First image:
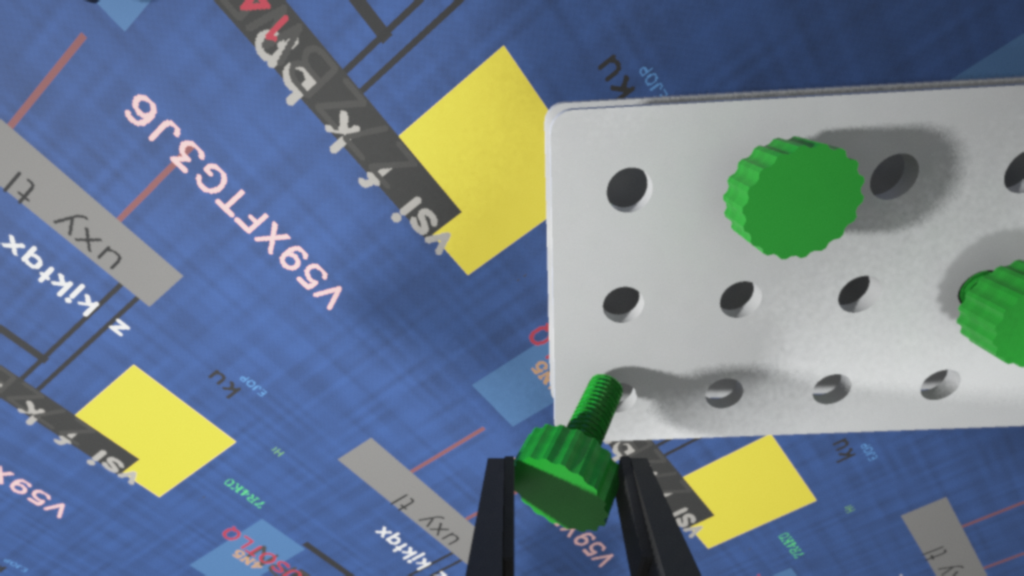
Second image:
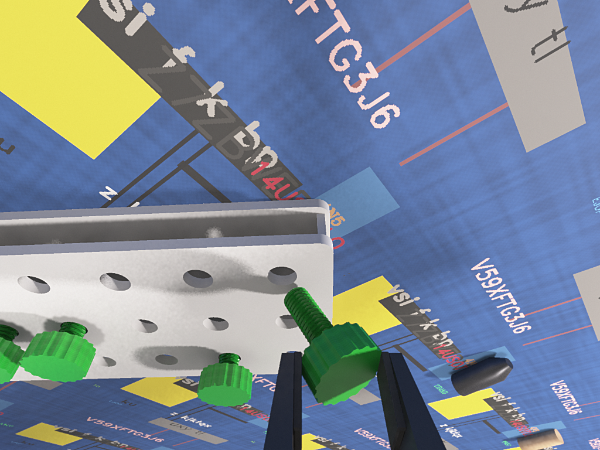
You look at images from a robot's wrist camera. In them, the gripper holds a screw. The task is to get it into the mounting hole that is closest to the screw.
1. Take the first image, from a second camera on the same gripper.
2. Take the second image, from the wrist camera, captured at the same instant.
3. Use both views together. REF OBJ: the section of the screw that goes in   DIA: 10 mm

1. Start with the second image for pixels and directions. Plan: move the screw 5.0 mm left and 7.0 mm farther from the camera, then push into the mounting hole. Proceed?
Not yet. That move goes the wrong way. Swing the screw's rear end 26° left and 11° farther from the camera, pivoting on its leading end. Move the screw 5.0 mm left and 7.0 mm closer to the camera. Then guide it straight in.
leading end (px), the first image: (606, 386)
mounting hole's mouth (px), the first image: (618, 397)
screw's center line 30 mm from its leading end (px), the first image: (567, 472)
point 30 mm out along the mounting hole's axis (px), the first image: (643, 478)
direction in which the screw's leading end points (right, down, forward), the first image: [0.45, -0.52, 0.73]
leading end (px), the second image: (295, 296)
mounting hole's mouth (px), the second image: (282, 276)
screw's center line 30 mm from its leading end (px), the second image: (338, 359)
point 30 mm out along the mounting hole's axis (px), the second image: (278, 354)
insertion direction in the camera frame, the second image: [0.00, -0.69, 0.73]
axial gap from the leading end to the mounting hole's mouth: 4.0 mm
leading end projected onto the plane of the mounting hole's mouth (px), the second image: (295, 288)
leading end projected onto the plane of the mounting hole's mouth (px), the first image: (604, 377)

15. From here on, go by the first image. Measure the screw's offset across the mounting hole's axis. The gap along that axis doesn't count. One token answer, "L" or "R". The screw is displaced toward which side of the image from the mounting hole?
L
